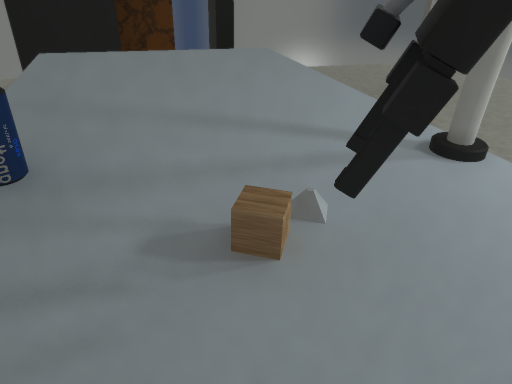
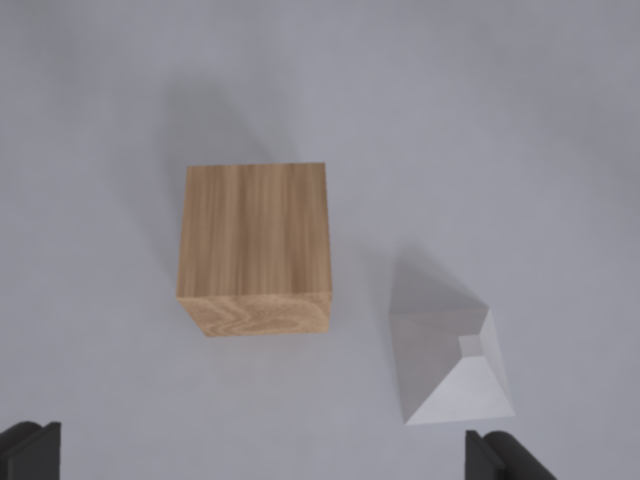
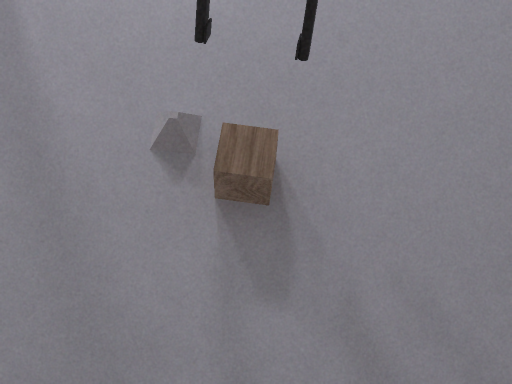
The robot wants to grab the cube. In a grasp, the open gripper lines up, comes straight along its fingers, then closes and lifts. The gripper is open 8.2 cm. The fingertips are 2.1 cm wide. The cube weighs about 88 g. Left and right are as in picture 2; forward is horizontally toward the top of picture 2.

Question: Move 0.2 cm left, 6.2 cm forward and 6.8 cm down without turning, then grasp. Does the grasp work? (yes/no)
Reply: yes

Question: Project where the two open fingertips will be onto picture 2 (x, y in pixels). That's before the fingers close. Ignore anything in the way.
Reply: (174, 294) and (387, 299)
